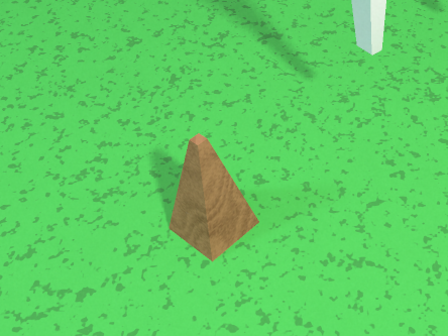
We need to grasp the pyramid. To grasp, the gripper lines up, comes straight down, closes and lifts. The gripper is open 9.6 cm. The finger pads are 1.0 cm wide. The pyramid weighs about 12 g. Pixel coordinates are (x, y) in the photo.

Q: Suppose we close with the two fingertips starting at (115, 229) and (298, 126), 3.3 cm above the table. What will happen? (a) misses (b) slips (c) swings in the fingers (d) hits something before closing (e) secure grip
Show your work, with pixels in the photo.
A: Way in: clear.
The fingers overlap it by 2.2 cm from their tips.
Width at the pads: 1.6 cm
Once gripped, the pads press on it about 15° from head-on.
Weight: about 12 g
Center of mass: (209, 201), 0.1 cm horizontally from the middle of where it's gripped
The pads can hold that.
Answer: e
